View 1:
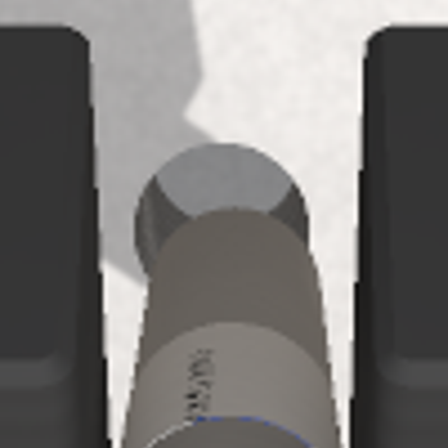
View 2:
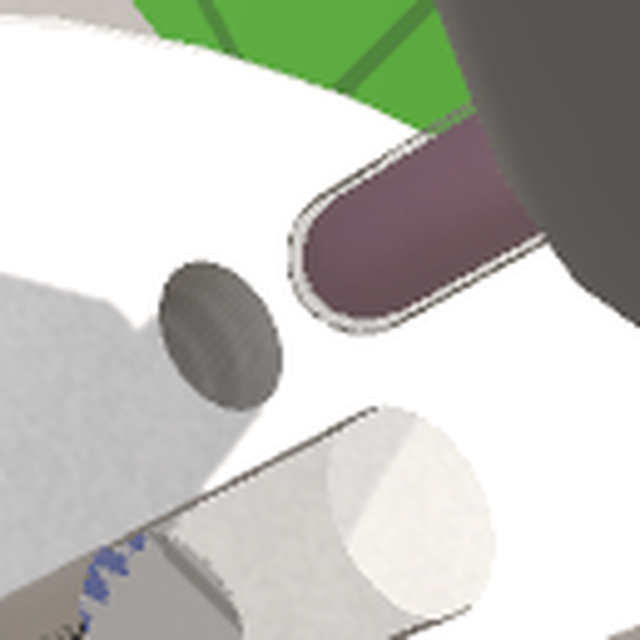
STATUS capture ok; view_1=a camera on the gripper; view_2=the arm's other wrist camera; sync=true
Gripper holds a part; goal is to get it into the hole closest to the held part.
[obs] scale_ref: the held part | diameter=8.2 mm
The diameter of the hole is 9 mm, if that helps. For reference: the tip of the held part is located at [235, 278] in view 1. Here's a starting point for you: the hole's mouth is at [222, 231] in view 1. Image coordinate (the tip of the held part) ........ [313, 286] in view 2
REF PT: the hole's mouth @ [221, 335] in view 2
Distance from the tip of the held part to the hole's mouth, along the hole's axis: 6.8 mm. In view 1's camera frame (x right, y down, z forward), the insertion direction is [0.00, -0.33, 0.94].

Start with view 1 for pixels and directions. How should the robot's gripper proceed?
Shift the part 0.7 mm left and 1.1 mm up in the image. Then slide it straight in.
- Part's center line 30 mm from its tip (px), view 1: [232, 422]
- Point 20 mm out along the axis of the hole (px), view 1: [218, 310]
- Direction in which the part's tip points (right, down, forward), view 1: [0.00, -0.33, 0.94]
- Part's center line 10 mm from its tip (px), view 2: [436, 214]
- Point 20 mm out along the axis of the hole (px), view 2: [463, 193]
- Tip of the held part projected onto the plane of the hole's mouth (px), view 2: [237, 331]
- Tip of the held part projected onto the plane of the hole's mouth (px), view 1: [235, 253]
